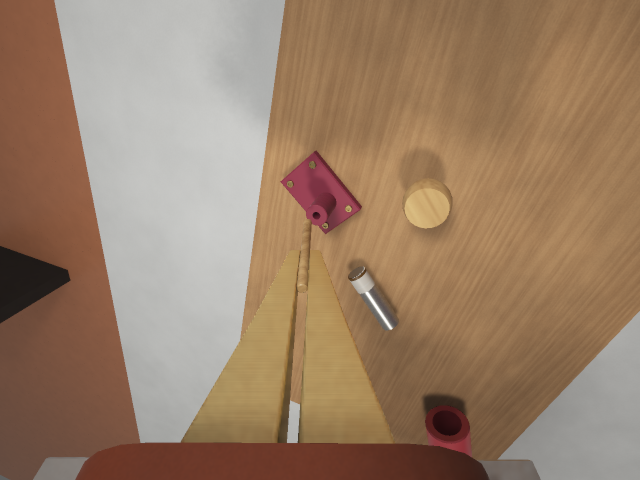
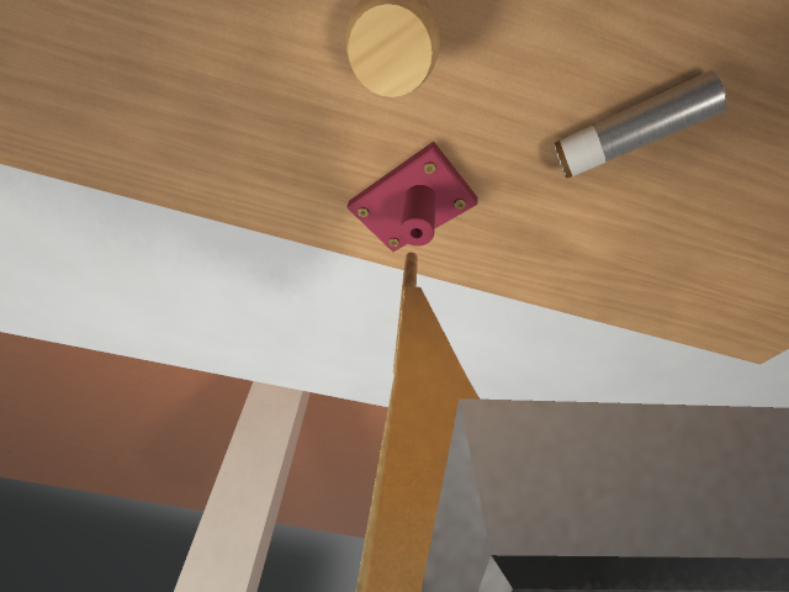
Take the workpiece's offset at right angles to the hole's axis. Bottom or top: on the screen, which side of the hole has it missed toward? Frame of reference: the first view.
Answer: top
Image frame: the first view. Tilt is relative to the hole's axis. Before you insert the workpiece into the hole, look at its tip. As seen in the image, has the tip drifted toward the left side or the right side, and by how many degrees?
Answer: The left side, 16 degrees
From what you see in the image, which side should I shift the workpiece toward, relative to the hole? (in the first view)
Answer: The right
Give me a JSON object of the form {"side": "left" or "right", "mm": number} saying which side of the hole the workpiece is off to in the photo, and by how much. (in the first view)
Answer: {"side": "left", "mm": 1.5}
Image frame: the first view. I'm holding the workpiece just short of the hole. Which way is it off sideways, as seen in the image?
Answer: Left.
